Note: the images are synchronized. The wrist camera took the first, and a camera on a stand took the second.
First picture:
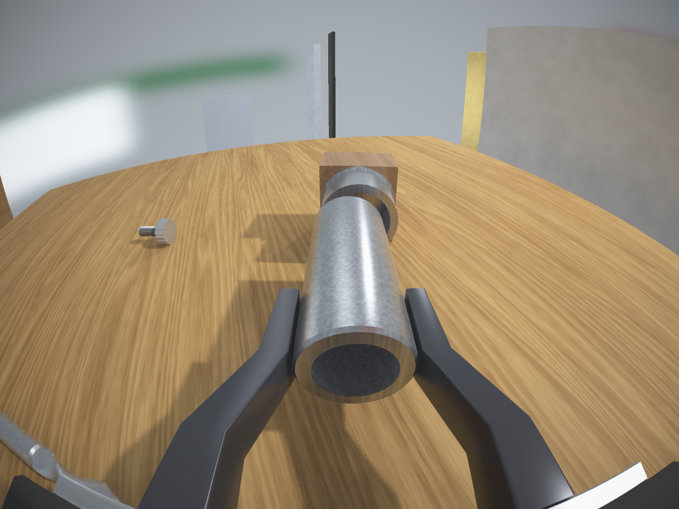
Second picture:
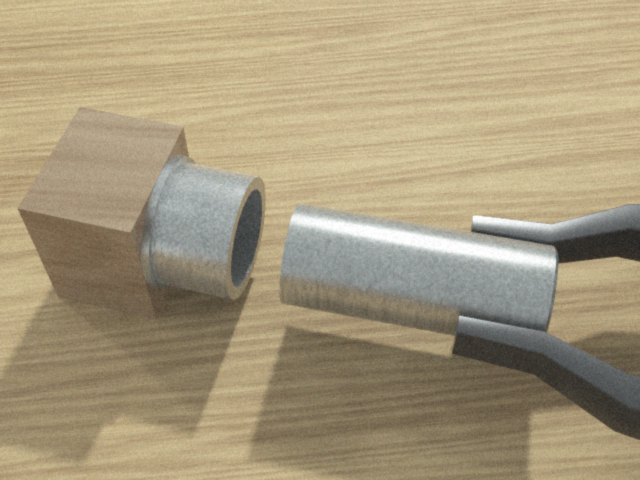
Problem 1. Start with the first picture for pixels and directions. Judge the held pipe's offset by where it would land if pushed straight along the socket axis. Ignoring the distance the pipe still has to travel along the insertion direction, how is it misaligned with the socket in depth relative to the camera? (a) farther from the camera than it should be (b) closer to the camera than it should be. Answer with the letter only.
b
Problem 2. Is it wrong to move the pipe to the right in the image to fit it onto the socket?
No
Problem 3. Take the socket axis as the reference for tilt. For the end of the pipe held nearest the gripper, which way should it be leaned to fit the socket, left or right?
left
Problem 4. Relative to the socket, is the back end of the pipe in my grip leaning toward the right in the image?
Yes
